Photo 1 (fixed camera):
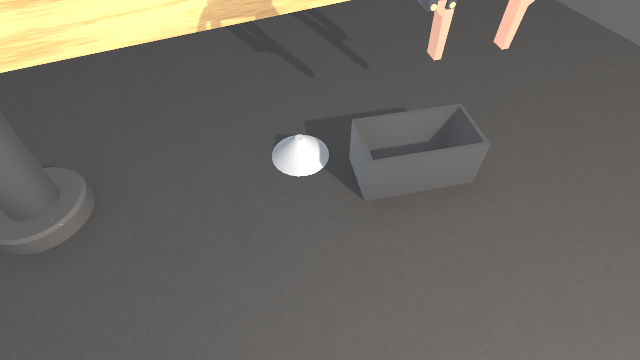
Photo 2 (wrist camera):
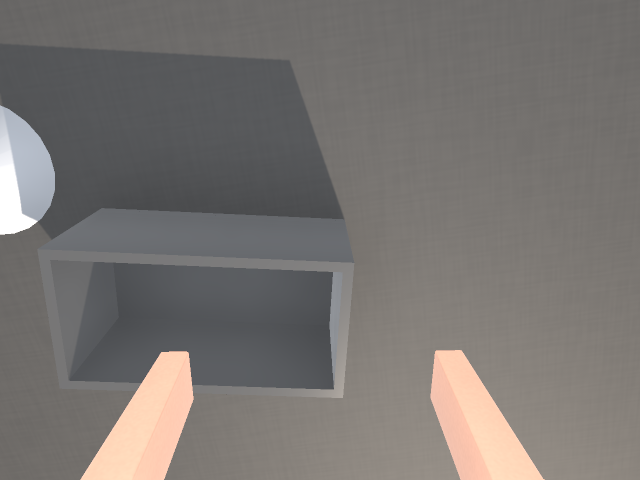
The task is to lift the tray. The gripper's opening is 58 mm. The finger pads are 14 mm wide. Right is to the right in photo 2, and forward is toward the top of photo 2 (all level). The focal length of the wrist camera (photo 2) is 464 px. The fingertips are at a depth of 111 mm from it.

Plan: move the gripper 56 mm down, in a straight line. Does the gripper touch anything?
No

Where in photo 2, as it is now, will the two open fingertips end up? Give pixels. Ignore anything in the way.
(230, 279) and (394, 278)
